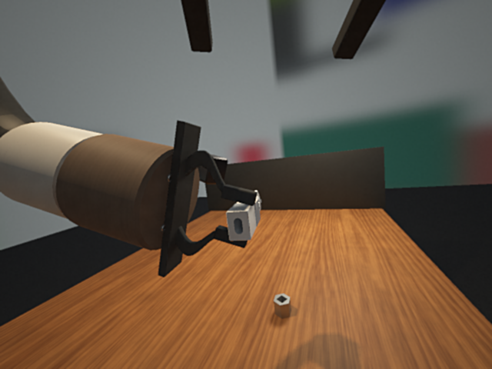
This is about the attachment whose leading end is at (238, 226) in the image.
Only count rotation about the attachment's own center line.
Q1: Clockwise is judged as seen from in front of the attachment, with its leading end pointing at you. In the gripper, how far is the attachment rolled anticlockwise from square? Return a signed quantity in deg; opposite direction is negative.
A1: 18
